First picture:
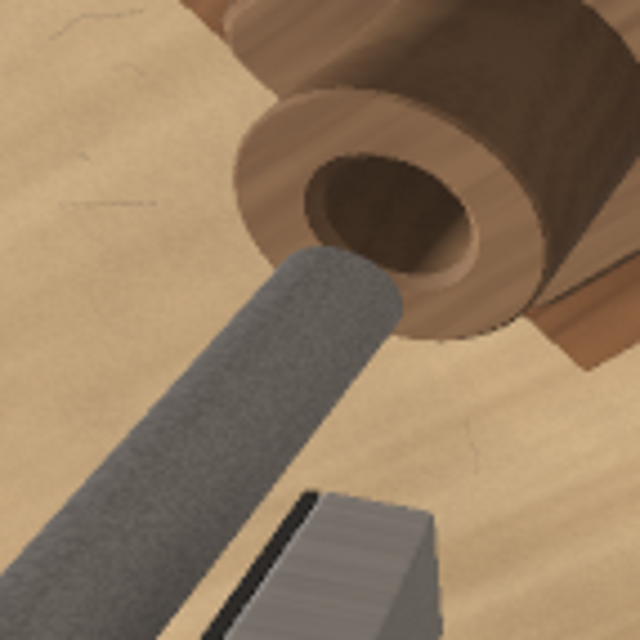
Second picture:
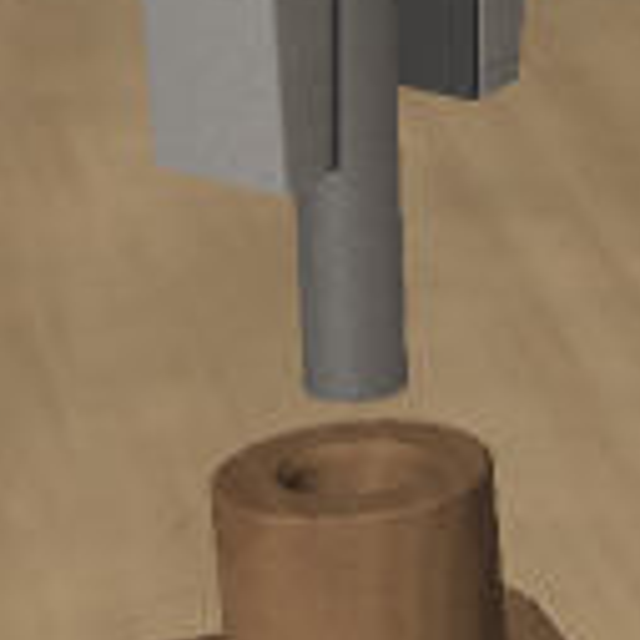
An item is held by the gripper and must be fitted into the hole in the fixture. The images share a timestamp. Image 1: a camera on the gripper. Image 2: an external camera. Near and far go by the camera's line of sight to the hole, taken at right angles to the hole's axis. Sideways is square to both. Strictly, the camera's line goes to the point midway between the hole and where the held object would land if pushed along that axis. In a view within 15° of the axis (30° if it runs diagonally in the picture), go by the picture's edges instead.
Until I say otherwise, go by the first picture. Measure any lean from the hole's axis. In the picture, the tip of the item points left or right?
left
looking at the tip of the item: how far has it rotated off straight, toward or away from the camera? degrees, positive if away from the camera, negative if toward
-2.6°
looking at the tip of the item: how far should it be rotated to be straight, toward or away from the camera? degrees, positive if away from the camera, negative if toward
+2.6°
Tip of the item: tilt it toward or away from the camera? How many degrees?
Away, 2.6°
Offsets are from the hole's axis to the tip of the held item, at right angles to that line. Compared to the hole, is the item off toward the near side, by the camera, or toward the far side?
Toward the far side, 1.0 mm.
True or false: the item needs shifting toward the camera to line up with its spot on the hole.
True
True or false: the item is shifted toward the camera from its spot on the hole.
False
